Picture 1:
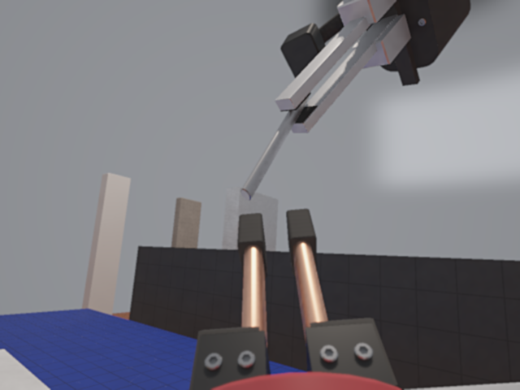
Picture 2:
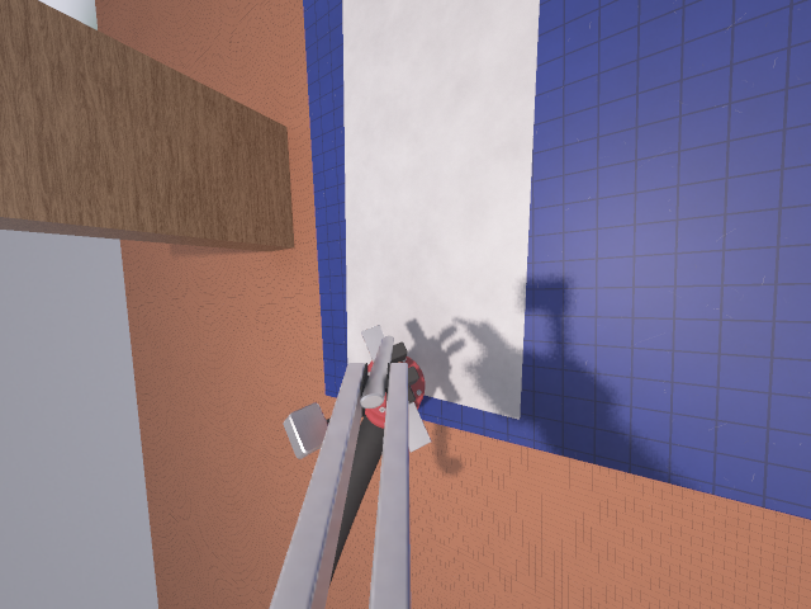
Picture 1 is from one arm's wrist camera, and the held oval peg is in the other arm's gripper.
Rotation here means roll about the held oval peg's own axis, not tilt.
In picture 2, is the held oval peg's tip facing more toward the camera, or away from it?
Away
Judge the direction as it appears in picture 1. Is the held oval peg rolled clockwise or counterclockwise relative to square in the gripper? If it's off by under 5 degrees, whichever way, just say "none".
Clockwise
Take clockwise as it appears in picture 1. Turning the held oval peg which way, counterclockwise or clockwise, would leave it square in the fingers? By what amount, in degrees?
Counterclockwise, 15 degrees
